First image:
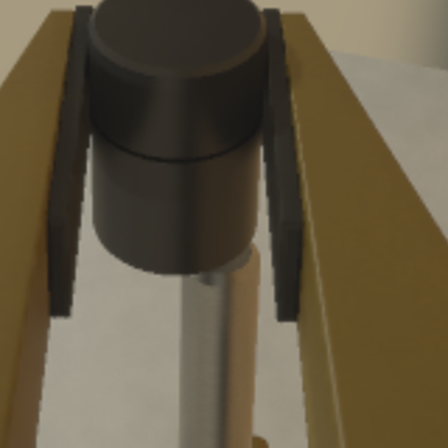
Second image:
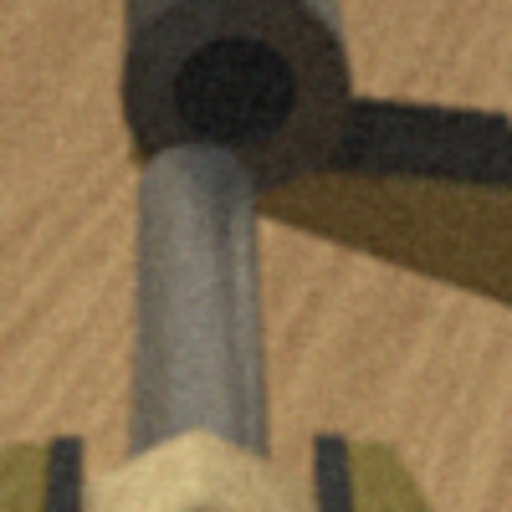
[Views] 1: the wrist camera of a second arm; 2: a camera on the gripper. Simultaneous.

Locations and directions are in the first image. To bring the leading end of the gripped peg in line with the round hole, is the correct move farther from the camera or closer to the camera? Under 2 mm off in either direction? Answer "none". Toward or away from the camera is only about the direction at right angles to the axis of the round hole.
Closer
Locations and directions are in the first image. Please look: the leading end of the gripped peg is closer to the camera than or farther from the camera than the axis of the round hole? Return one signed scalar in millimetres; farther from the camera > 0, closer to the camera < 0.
2.7
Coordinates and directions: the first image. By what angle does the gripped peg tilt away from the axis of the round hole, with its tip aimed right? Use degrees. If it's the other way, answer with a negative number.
0
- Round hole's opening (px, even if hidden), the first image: x=175, y=214
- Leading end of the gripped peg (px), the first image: x=221, y=250
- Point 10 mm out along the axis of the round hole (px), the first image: x=174, y=282
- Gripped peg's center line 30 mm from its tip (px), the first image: x=215, y=436
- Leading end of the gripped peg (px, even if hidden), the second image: x=195, y=192
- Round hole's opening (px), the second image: x=235, y=92
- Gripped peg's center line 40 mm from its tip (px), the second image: x=198, y=492
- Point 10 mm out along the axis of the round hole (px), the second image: x=238, y=148
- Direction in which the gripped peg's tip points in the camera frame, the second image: [0.01, -0.39, 0.92]
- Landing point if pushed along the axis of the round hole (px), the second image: x=195, y=149
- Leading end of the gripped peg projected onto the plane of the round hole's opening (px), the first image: x=222, y=199
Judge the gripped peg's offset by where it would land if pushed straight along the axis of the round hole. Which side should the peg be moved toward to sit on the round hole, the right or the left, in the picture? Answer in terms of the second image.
right
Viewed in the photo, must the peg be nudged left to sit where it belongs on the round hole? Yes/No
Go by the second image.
No
